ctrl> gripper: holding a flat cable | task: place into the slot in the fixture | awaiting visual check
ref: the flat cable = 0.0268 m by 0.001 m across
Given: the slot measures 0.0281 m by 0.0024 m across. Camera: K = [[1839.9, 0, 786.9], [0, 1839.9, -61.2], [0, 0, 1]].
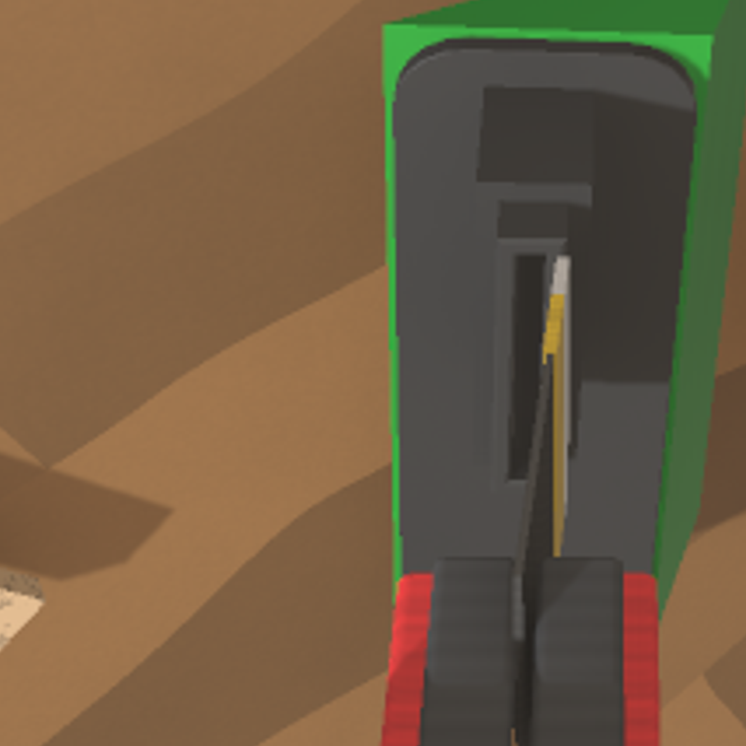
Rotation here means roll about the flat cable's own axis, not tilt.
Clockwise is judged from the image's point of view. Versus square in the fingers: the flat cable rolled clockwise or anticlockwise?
Anticlockwise
